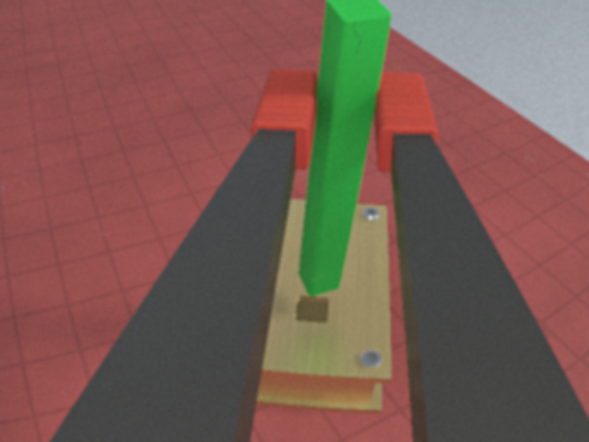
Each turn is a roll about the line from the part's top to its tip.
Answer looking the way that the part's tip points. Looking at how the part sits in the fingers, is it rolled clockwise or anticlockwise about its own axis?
anticlockwise

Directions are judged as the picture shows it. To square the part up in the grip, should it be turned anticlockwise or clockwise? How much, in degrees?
clockwise, 25 deg
